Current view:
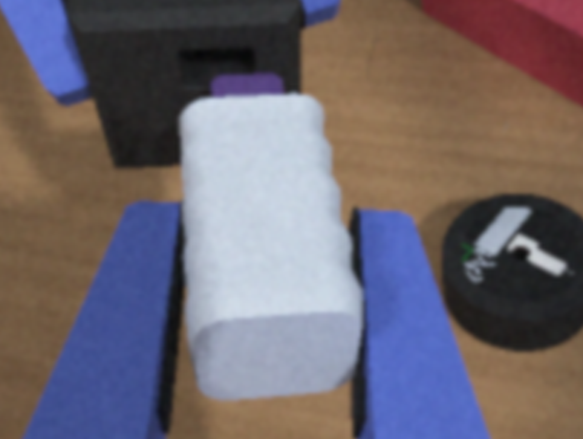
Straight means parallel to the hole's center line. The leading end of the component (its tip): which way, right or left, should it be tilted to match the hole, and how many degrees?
Right, 4°
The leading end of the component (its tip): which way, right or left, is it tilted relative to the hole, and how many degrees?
Left, 4°
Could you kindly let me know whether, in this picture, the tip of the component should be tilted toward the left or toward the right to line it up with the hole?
The tip should be tilted toward the right.
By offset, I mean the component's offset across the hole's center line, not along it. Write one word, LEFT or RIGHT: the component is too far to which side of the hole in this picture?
RIGHT
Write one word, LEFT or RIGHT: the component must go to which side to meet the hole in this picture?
LEFT
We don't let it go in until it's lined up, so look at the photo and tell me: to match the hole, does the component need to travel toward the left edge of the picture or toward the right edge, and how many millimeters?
Toward the left edge, 3.4 mm
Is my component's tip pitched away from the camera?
Yes.
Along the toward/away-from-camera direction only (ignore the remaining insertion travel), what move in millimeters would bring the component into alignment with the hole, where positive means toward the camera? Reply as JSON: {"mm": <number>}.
{"mm": 1.6}
